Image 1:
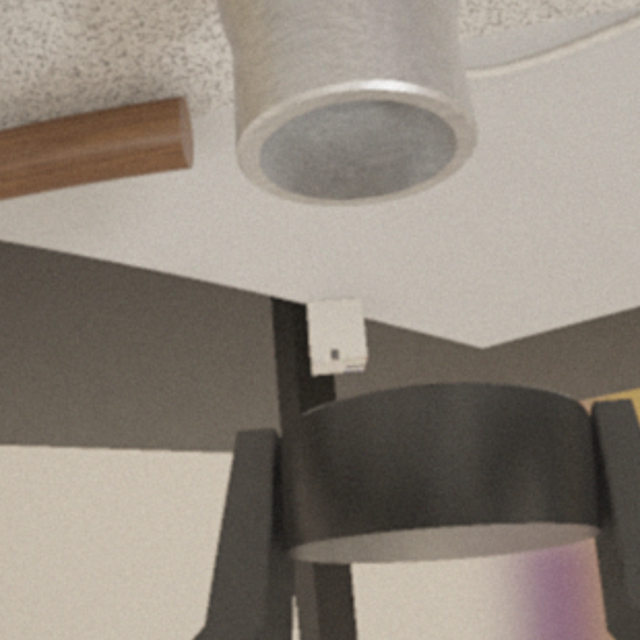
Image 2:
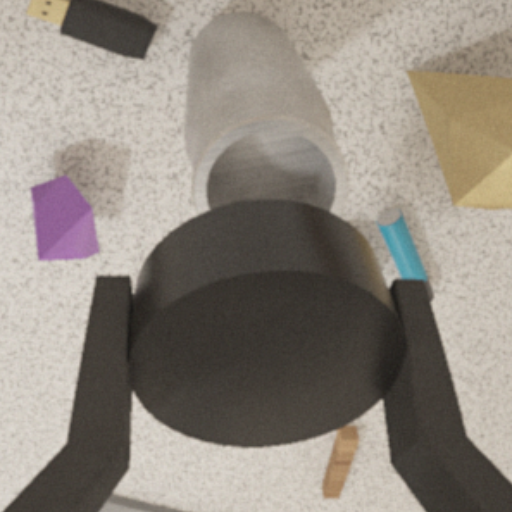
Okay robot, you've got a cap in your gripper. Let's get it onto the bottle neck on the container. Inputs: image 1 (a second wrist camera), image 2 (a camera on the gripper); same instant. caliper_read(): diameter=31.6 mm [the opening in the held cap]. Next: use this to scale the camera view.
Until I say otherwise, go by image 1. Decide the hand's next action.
Tilt the cap's tail end 7° away from the viewer, pivoting on its leading end. Move the cap 0.5 cm to the left and 0.1 cm toward the viewer. Then push it straight on.
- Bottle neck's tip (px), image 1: (358, 155)
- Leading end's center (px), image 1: (435, 431)
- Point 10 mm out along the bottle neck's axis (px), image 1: (366, 225)
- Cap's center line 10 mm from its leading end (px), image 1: (441, 519)
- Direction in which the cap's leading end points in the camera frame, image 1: [-0.04, -0.97, 0.24]
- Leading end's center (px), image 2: (259, 300)
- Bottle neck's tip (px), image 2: (271, 191)
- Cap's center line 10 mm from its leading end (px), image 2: (266, 355)
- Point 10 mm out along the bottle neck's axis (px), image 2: (277, 217)
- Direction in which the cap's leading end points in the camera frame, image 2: [0.00, -0.71, 0.70]
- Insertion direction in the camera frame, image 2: [0.02, -0.62, 0.78]
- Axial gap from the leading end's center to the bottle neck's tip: 3.6 cm
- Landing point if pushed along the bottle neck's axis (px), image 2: (244, 184)
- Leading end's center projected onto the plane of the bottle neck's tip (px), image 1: (400, 154)

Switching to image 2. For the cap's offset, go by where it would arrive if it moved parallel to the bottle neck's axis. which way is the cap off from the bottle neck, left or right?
left

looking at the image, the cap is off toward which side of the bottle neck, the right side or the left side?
the left side
